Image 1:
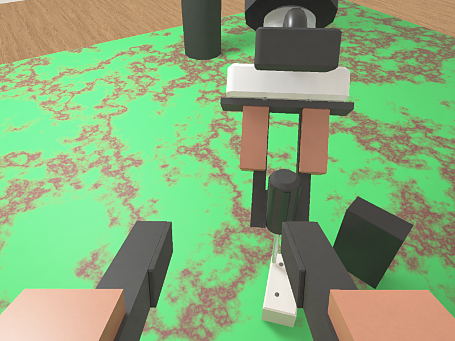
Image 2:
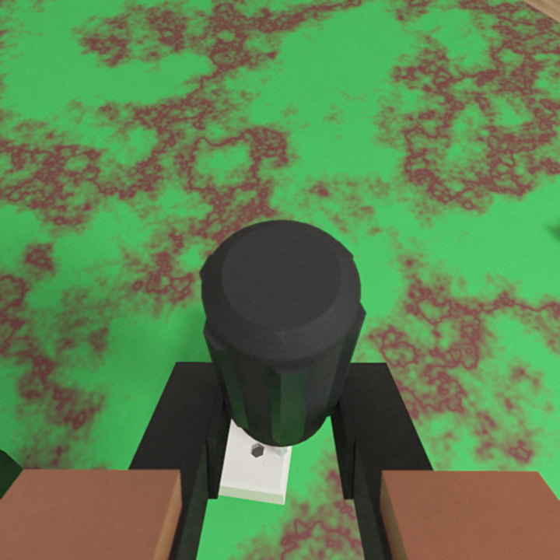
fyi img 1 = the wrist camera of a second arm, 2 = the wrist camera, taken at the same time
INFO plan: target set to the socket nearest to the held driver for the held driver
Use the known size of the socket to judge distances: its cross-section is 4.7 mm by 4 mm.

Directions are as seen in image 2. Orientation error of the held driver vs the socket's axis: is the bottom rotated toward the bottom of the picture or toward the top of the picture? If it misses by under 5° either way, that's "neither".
neither

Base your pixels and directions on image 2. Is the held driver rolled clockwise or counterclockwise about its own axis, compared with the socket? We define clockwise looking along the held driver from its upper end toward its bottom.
counterclockwise

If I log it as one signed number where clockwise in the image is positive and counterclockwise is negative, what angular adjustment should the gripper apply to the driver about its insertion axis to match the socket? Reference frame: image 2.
8°

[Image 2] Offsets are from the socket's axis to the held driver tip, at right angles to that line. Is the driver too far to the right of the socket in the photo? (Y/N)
Y

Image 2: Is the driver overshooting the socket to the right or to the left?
right
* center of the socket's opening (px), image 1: (281, 264)
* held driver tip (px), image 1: (273, 261)
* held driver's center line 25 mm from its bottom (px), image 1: (275, 245)
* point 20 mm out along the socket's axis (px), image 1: (283, 251)
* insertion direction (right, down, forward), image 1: [0.00, 0.74, 0.68]
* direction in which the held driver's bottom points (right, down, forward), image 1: [0.01, 0.75, 0.66]
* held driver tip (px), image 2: (280, 449)
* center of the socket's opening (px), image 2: (257, 450)
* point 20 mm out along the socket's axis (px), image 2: (253, 433)
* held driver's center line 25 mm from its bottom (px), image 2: (280, 428)
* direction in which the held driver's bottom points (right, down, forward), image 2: [0.00, 0.49, 0.87]
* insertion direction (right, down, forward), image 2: [0.01, 0.50, 0.87]
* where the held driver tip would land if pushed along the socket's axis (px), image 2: (280, 451)
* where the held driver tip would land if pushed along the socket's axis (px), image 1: (273, 263)
